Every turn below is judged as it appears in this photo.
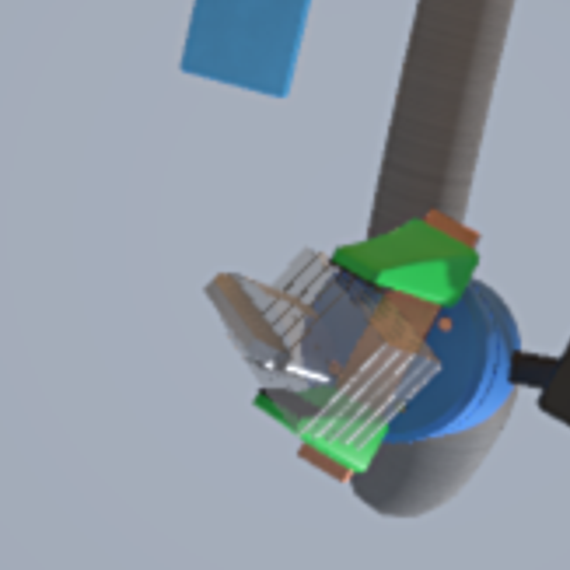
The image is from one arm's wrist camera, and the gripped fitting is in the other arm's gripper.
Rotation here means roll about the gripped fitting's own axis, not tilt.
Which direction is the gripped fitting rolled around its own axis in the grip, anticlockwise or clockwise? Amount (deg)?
clockwise, 17 degrees
